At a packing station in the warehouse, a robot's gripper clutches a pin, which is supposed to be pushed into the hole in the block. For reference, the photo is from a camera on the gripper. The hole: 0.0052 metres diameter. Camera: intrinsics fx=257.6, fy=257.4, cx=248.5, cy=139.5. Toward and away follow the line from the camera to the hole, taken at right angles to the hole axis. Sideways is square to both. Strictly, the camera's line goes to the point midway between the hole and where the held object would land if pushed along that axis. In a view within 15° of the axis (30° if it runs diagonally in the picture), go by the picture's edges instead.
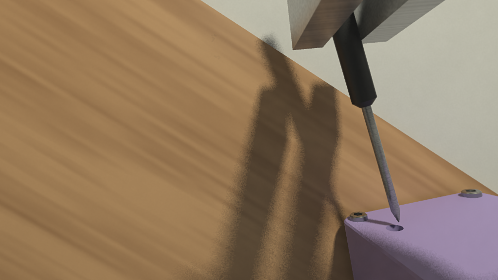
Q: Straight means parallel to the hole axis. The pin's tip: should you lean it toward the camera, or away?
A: toward
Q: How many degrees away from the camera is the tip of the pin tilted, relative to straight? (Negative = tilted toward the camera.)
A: 9°
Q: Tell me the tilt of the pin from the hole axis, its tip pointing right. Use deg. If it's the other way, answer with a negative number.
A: +5
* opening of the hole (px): [394, 228]
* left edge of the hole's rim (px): [385, 227]
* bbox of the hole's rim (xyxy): [385, 224, 403, 231]
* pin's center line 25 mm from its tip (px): [378, 151]
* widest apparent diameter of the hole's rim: 18 px
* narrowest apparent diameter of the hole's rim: 6 px
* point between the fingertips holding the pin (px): [334, 16]
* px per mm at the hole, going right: 3.5
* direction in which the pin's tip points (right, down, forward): [0.33, 0.94, 0.12]
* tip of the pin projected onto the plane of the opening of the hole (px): [399, 226]
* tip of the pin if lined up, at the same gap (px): [393, 223]
